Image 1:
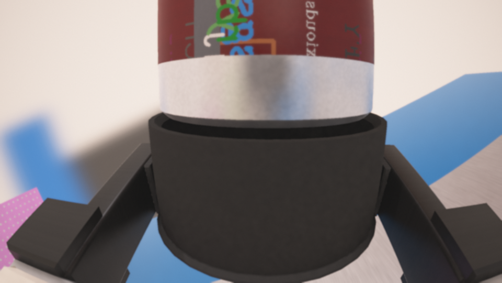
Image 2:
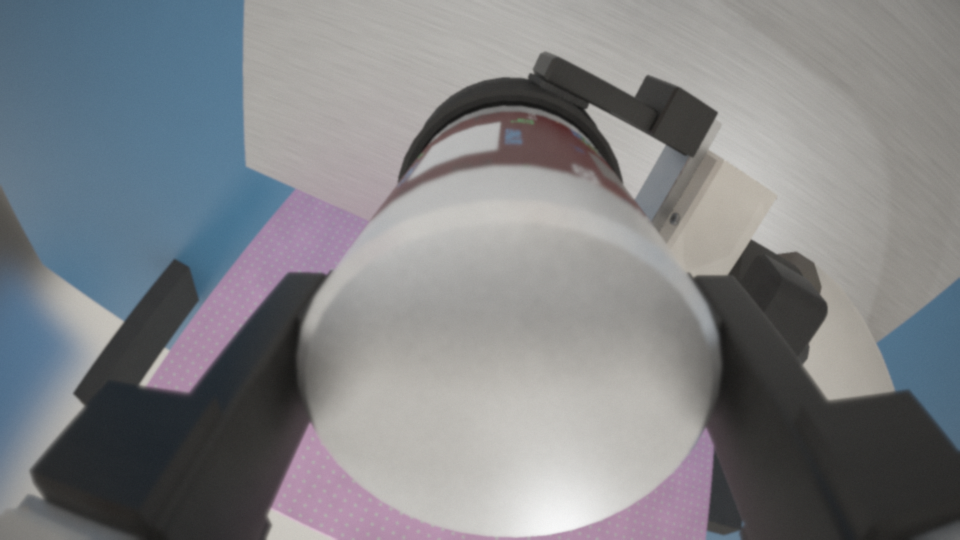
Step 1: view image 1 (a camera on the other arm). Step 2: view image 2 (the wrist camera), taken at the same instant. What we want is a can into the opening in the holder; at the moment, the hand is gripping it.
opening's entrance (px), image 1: (267, 112)
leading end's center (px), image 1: (266, 108)
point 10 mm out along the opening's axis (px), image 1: (267, 80)
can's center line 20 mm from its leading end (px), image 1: (266, 44)
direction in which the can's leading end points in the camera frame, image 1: [0.01, 0.97, 0.25]
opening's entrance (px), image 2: (510, 205)
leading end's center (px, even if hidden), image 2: (510, 208)
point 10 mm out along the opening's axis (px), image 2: (510, 215)
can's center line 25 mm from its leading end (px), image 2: (510, 237)
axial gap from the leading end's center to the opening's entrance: 1.2 mm
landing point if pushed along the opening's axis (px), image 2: (510, 206)
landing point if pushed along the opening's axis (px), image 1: (266, 112)
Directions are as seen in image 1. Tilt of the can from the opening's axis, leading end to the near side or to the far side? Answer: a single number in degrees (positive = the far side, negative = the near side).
0
